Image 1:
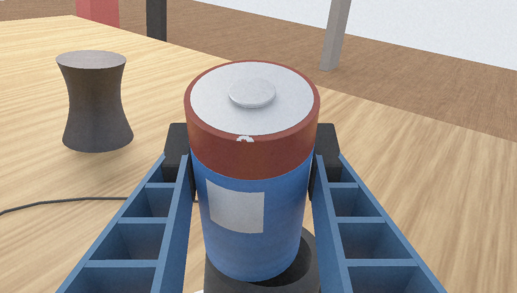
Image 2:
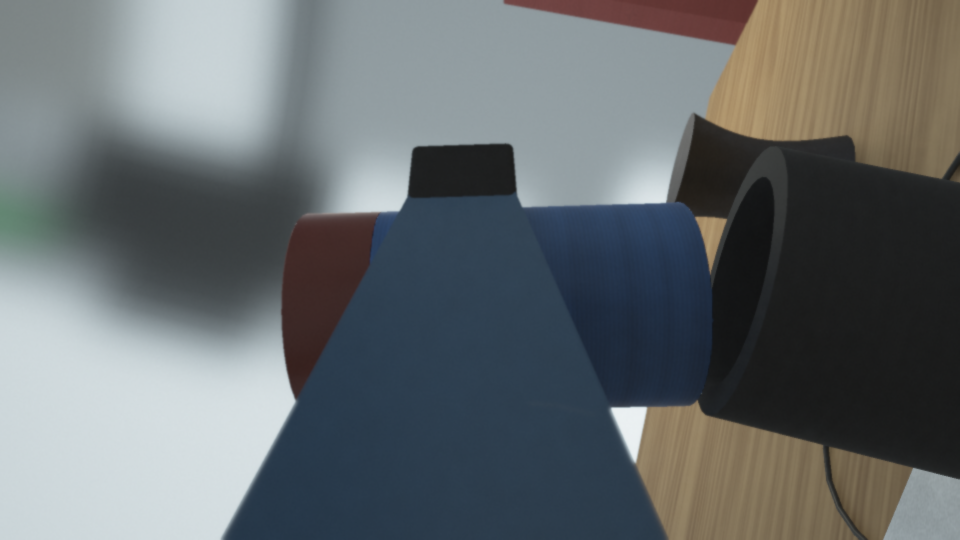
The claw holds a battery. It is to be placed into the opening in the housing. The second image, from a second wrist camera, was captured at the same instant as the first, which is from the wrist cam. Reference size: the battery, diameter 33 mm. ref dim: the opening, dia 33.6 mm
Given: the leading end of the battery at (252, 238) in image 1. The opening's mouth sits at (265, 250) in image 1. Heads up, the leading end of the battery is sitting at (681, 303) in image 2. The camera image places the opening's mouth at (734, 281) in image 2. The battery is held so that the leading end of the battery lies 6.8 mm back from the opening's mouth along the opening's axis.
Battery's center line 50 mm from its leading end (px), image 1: (252, 129)
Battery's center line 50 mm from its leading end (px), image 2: (376, 312)
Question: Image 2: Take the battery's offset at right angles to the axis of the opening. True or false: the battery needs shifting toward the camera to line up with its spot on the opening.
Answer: True
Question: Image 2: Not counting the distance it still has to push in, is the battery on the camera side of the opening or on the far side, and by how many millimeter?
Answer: On the far side, 2.5 mm.
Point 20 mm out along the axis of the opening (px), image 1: (272, 205)
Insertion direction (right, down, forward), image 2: [0.96, 0.23, -0.14]
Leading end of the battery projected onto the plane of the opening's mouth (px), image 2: (723, 313)
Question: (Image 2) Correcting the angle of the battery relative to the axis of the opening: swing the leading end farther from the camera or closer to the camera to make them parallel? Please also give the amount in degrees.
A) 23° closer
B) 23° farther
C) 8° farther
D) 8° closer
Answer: D
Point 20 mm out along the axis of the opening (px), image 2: (609, 253)
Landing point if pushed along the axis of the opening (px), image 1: (250, 252)
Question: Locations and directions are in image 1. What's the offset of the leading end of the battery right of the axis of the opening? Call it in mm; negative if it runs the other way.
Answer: -5.4
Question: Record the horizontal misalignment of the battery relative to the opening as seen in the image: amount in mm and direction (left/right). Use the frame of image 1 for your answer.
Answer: 5.4 mm left
